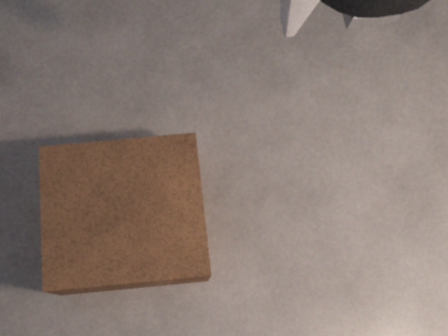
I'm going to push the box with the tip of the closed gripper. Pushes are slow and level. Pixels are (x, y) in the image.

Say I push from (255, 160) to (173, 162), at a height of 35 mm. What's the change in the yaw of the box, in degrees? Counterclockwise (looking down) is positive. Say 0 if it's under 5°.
10
